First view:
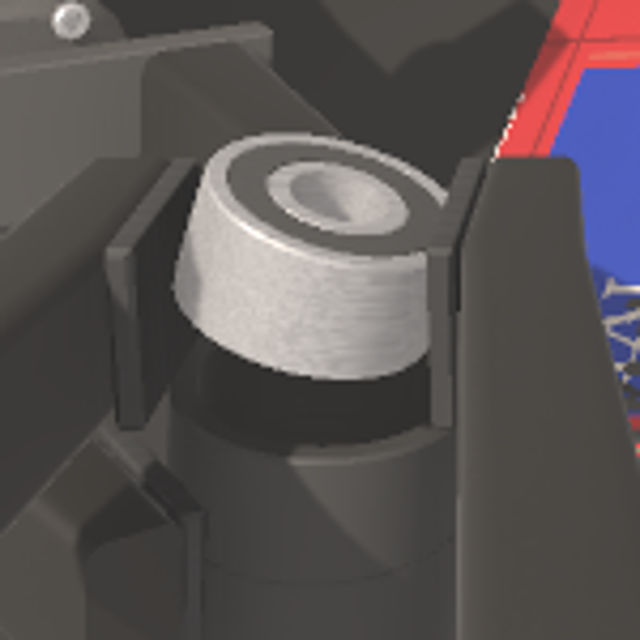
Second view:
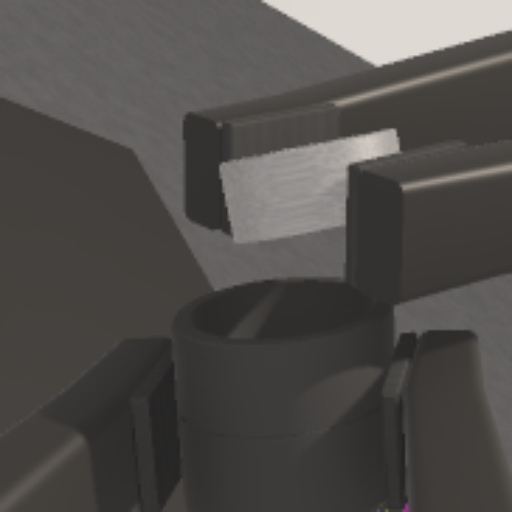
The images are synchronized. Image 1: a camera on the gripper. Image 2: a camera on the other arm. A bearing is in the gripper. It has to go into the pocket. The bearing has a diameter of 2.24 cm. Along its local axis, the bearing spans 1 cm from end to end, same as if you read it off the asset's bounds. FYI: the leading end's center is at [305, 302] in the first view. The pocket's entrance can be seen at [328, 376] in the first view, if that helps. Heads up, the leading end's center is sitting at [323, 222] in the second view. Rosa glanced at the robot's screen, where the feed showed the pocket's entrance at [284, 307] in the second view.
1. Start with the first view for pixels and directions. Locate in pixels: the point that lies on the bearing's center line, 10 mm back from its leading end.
[338, 197]
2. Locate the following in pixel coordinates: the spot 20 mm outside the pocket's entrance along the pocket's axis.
[342, 165]
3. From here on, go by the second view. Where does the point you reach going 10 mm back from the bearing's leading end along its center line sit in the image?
[308, 146]
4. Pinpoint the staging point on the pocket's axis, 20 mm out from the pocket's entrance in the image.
[275, 152]
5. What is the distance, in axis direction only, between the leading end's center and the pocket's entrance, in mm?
10.0
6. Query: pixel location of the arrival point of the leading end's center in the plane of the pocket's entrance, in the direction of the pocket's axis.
[328, 297]
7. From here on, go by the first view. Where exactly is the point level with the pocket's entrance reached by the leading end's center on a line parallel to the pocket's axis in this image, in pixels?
[298, 409]
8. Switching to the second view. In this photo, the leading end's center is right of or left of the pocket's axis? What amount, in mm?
5.5 mm right
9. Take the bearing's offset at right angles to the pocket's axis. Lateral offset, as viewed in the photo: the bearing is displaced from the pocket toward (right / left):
Right
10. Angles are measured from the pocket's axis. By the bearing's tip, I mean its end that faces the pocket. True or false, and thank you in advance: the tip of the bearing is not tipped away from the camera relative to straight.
True
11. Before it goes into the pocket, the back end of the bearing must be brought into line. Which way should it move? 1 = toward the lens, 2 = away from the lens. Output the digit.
1
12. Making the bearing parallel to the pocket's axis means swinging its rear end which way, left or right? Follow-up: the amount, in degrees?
8° right
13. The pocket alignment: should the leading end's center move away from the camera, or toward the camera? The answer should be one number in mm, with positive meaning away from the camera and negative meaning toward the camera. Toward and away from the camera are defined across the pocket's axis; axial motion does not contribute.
-2.6
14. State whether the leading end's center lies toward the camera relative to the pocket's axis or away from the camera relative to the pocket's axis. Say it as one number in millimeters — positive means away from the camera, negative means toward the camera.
2.6
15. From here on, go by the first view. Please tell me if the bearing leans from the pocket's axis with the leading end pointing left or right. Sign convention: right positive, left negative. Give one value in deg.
-13
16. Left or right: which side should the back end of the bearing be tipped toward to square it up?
Left
